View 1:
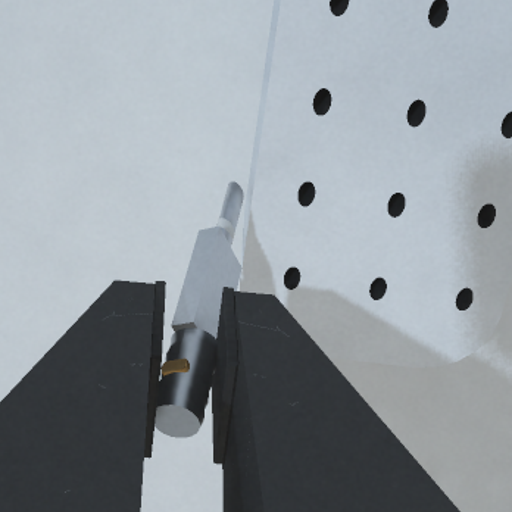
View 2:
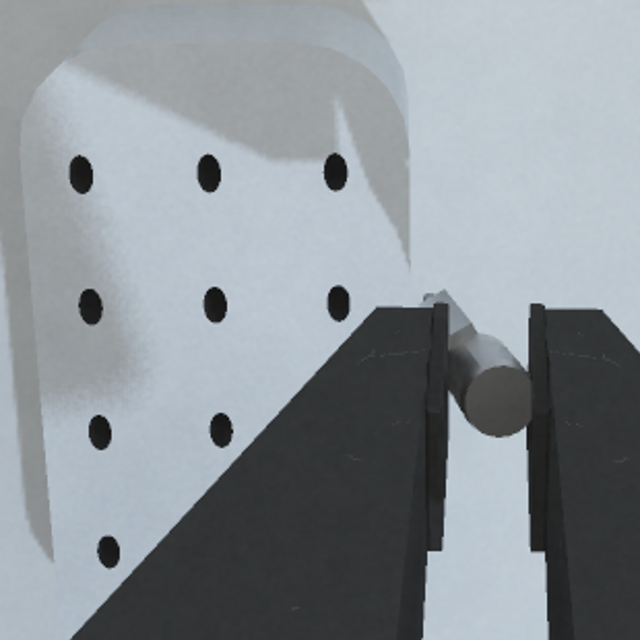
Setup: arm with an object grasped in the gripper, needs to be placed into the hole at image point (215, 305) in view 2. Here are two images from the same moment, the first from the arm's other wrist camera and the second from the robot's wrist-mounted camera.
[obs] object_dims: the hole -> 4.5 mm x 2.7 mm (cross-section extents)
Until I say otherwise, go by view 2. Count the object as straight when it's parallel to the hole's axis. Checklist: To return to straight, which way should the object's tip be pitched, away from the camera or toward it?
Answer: The tip should be pitched 12° toward the camera.
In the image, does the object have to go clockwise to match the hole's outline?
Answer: Yes.
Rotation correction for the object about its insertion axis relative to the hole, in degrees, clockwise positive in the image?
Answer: +29
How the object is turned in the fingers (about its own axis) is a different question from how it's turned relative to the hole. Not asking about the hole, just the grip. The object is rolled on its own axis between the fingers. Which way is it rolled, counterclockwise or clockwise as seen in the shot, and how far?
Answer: Counterclockwise, 30°
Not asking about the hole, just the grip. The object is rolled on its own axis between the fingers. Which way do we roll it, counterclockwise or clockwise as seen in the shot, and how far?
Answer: Clockwise, 30°
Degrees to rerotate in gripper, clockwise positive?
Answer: +30°
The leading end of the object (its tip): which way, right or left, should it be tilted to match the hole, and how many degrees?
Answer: Right, 4°
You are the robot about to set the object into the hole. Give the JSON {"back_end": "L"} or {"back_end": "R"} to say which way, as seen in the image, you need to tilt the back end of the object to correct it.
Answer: {"back_end": "L"}
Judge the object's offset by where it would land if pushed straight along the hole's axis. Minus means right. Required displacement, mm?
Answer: 24.7 mm
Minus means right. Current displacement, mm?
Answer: -24.7 mm
